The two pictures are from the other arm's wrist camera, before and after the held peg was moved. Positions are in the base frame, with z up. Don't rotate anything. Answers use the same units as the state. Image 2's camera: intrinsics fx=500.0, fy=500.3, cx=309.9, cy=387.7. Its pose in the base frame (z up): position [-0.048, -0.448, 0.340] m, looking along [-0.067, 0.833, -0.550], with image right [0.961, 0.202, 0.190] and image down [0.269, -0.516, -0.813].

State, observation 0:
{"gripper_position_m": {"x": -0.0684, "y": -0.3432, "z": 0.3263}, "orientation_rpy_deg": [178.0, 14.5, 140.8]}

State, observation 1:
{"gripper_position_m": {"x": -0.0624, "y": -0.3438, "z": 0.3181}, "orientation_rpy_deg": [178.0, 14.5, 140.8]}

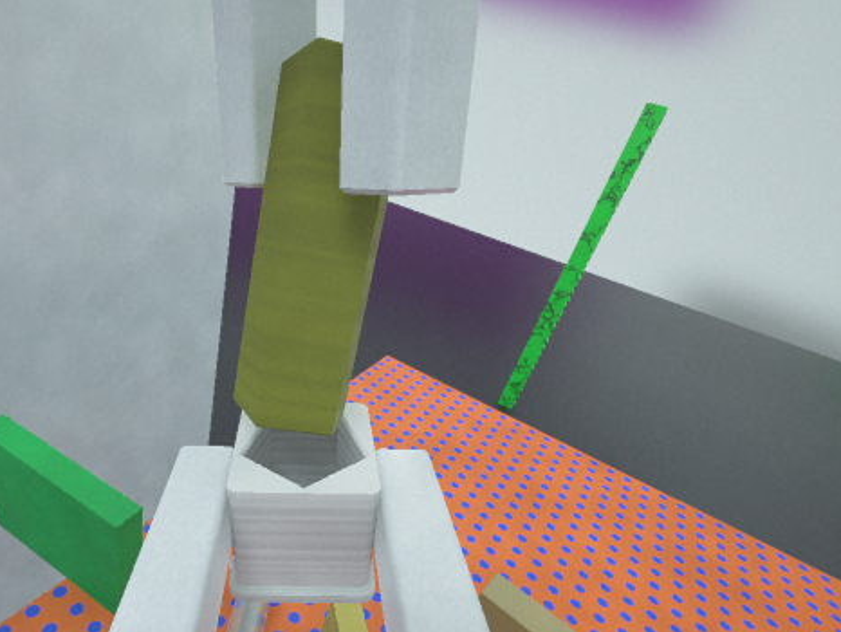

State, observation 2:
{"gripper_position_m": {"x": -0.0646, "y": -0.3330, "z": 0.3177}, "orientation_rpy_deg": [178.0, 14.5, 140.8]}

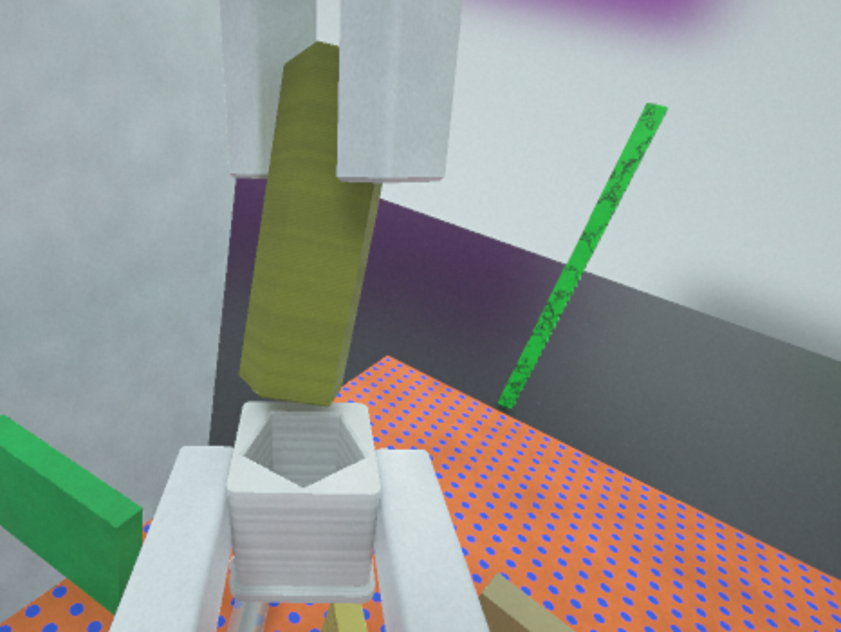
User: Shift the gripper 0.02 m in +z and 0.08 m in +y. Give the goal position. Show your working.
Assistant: Now at {"x": -0.0646, "y": -0.3330, "z": 0.3177}
Move by {"x": 0.0000, "y": 0.0800, "z": 0.0200}
x: -0.0646 + 0.0000 = -0.0646
y: -0.3330 + 0.0800 = -0.2530
z: 0.3177 + 0.0200 = 0.3377
Answer: {"x": -0.0646, "y": -0.2530, "z": 0.3377}
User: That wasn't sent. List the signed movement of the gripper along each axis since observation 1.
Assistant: {"x": -0.0022, "y": 0.0108, "z": -0.0004}
